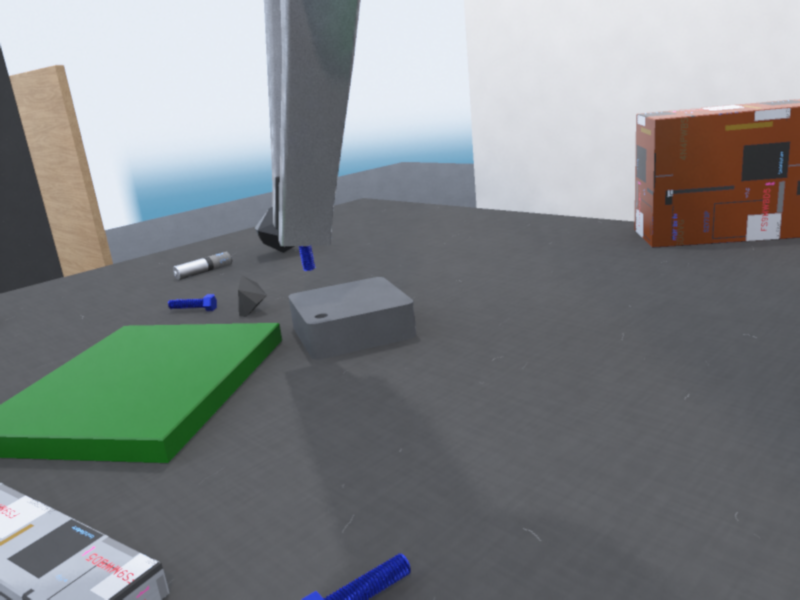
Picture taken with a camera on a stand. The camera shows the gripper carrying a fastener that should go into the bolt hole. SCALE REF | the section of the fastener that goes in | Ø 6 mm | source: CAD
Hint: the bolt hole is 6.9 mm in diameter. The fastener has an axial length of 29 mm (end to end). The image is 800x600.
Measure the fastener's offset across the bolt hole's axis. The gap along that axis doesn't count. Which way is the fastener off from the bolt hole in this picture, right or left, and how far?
Left, 2.3 mm
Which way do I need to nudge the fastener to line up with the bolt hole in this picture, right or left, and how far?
Right, 2.3 mm
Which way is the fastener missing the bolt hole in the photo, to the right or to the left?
It's missing it to the left.
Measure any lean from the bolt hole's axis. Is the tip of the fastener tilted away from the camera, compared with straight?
Yes
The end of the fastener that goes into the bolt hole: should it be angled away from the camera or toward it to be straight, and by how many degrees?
Toward the camera, 9.5°
